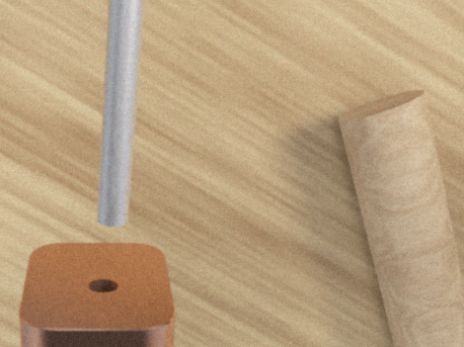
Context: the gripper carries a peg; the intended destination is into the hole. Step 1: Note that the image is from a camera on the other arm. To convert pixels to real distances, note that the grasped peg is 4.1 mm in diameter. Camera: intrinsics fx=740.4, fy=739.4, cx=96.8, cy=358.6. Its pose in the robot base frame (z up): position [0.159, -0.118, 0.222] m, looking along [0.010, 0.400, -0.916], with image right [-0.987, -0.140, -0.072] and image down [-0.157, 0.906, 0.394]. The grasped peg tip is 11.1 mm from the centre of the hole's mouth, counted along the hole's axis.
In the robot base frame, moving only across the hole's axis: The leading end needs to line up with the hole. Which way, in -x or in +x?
+x
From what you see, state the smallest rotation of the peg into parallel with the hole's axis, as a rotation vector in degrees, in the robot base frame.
[-1, 0, 3]
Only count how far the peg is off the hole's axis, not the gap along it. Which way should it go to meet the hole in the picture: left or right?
Left
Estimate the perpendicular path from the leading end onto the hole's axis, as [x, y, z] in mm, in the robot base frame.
[1.5, -0.3, -3.6]
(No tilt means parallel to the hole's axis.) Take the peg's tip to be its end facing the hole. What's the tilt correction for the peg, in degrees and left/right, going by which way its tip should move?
3° right
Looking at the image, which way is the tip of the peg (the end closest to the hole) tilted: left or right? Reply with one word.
left
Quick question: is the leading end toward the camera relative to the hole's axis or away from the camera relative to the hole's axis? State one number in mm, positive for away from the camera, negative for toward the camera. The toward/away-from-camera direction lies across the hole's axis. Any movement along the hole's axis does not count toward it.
-3.7
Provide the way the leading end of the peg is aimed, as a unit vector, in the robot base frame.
[-0.08, 0.99, -0.13]
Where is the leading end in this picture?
(112, 221)
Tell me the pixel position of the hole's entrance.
(103, 285)
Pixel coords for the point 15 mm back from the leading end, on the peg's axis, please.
(120, 101)
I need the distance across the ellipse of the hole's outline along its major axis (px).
30 px
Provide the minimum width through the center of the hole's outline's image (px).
13 px
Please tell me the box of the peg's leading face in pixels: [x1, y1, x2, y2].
[96, 215, 127, 226]
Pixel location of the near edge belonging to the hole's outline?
(102, 292)
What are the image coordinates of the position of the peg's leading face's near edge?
(112, 226)
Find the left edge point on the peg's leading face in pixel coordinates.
(96, 220)
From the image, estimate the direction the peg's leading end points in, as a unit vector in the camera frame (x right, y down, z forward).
[-0.05, 0.86, 0.51]
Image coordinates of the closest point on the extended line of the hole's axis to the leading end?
(103, 210)
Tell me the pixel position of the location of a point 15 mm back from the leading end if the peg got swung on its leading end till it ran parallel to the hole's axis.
(113, 101)
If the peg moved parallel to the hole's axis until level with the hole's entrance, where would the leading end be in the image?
(111, 297)
